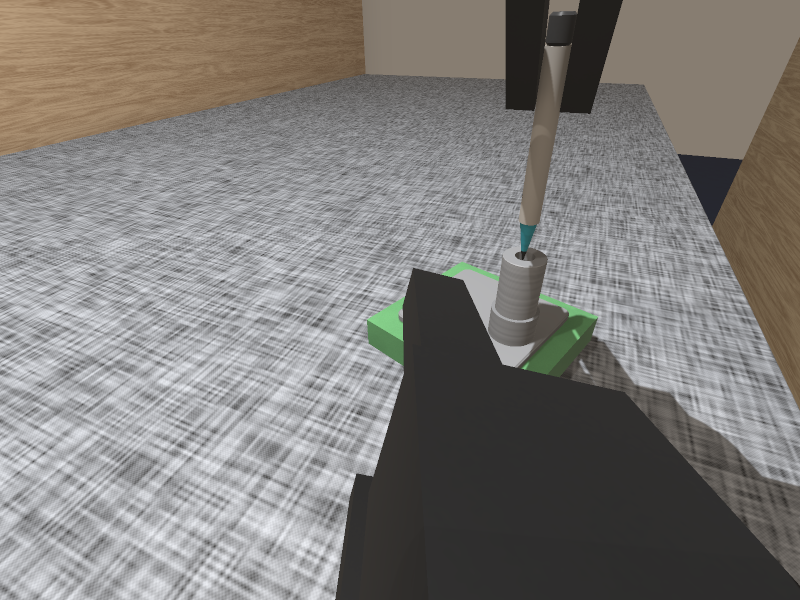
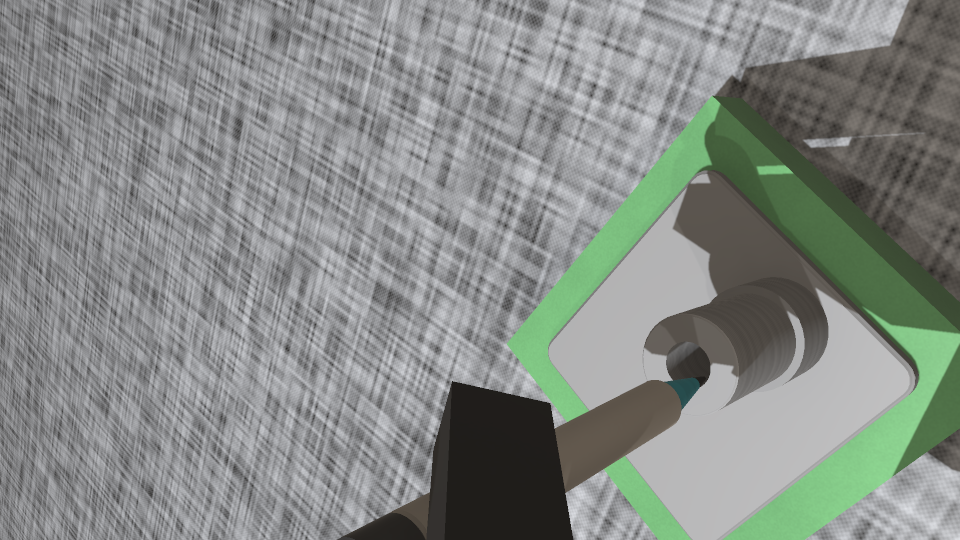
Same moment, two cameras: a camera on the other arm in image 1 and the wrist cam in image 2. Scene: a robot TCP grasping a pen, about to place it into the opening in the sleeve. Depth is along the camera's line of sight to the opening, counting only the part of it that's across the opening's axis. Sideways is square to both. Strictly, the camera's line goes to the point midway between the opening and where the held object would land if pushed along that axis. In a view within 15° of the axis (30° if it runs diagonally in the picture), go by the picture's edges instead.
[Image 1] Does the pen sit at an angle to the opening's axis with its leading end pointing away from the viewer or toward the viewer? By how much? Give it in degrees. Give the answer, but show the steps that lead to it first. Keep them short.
If it were straight, the pen would be seen about 62° from end-on
It's seen about 60° from end-on
Its back end leans 62 - 60 = 2° toward the viewer, so its leading end points away from the viewer
=> Away, 2°
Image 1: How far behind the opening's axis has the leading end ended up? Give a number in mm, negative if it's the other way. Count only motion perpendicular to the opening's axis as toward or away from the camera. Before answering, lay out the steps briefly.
Image 1: leading end at (522, 259), opening at (525, 256)
Image 2: leading end at (703, 378), opening at (688, 365)
Let g be the gap along the axis, d the offset away from image 1's camera, and s the offset to the right in image 1
s ≈ -1.0 mm
In image 1 it looks -1.8 mm out along the axis: 0.89 g + 0.46 d = -1.8
In image 2 it looks 3.9 mm across the axis (down is positive): -0.74 d - 0.68 s = 3.9
Solving: g = 0.2 mm, d = -4.4 mm
=> -4.4
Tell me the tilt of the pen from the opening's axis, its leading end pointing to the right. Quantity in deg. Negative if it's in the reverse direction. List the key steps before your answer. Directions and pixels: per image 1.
Leading end at (522, 259)
50 mm back along its center line: (538, 161)
If it were straight, that would be at (540, 160)
The difference has a component of 1.6 px to the left
At about 2.35 px/mm, that's 1.6 / 2.35 = 0.7 mm
Its back end leans asin(0.7 / 50) = 1° that way, so its leading end points to the right
=> +1
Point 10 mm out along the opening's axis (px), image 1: (528, 238)
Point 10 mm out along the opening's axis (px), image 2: (666, 374)
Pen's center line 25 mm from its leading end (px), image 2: (649, 408)
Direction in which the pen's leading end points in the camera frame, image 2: [0.62, -0.14, 0.77]
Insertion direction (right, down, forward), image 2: [0.65, -0.11, 0.75]
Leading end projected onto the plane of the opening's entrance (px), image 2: (704, 378)
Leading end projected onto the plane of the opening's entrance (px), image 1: (522, 259)
